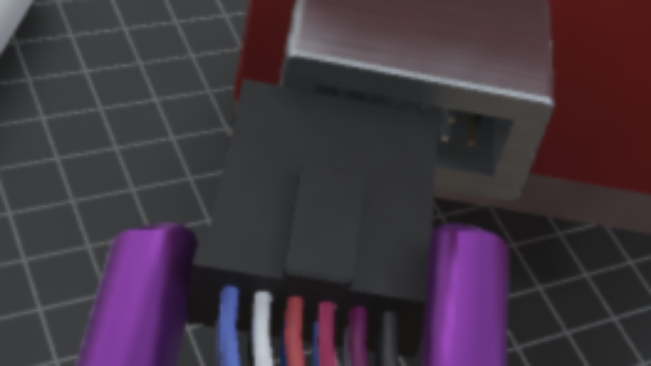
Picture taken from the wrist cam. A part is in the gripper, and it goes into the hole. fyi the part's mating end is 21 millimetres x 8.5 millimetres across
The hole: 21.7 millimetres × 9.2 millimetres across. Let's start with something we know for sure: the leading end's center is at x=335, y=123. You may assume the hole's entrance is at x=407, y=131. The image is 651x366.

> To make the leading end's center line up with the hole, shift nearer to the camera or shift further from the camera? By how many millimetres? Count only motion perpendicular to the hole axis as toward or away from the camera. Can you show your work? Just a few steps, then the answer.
Leading end at x=335, y=123, hole at x=407, y=131
Gap along the axis ≈ 0.3 mm
Pushed straight in, it lands at x=335, y=121
Its miss has a component of 3.1 px nearer to the camera
Scale that way ≈ 6.57 px/mm
Offset = 3.1 / 6.57 = 0.5 mm
=> Further, 0.5 mm

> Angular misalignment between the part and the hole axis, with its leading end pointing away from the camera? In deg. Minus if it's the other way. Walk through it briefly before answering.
Leading end at x=335, y=123
20 mm back along its center line: x=314, y=269
If it were straight, that would be at x=315, y=265
The difference has a component of 3.2 px further from the camera
At about 6.66 px/mm, that's 3.2 / 6.66 = 0.5 mm
Its tail end leans asin(0.5 / 20) = 1° that way, so its leading end points nearer to the camera
=> -1

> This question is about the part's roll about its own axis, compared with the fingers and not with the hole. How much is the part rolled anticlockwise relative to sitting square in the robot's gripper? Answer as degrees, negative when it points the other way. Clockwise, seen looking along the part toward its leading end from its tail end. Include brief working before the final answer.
Across its leading end, its midline runs from x=238, y=105 to x=429, y=140
Square in the fingers, that would run from x=238, y=122 to x=432, y=123
So it's rolled about 15° clockwise
=> -15

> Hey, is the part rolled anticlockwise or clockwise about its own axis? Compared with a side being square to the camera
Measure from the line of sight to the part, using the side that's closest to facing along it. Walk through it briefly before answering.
Across its leading end, its midline runs from x=238, y=105 to x=429, y=140
Square to the camera, that would run from x=237, y=110 to x=431, y=135
So it's rolled about 4° clockwise
=> Clockwise

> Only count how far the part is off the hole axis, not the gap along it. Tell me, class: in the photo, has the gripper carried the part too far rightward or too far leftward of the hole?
It has carried it too far leftward.

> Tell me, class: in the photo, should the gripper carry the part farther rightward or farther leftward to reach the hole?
It should carry it farther rightward.

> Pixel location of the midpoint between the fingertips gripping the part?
x=314, y=245

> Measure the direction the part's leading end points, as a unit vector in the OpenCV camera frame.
[-0.01, -0.66, 0.75]

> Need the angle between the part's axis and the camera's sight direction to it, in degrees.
46 degrees

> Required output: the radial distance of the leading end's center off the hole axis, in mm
7.9 mm
